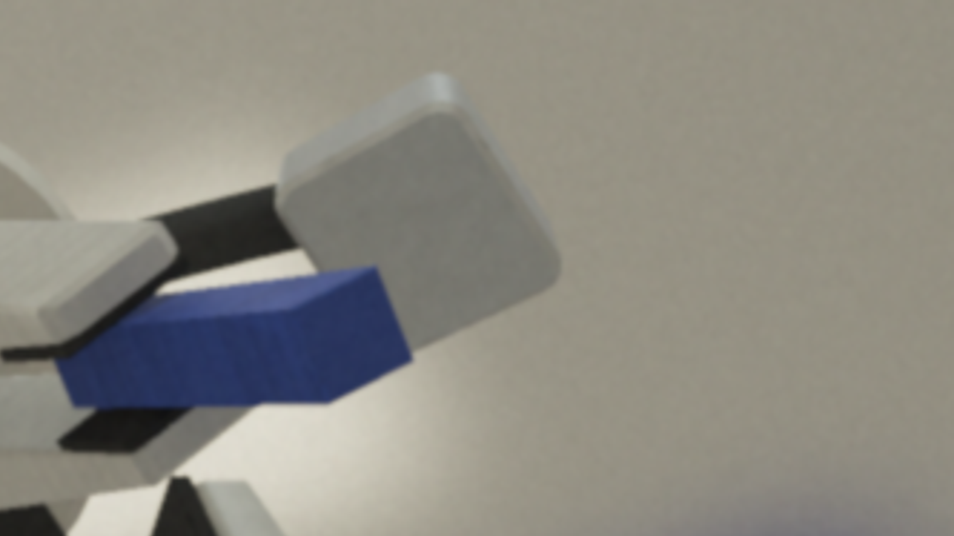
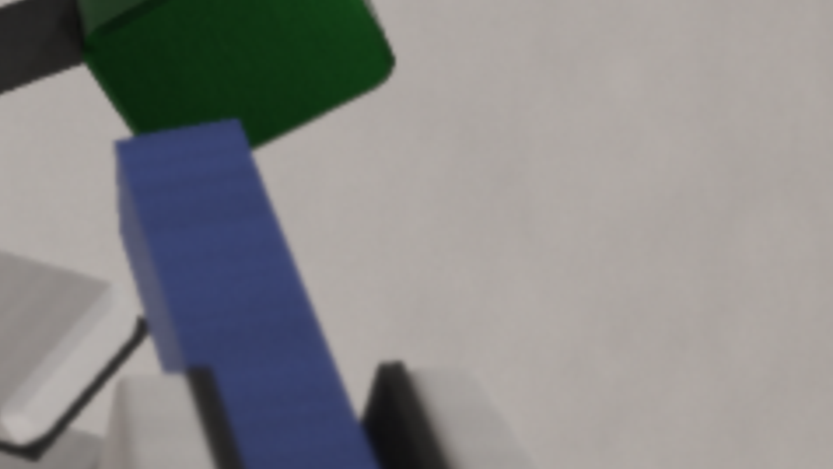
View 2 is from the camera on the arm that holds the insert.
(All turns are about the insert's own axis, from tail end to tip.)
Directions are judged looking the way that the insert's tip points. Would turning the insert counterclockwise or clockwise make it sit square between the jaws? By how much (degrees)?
11° clockwise
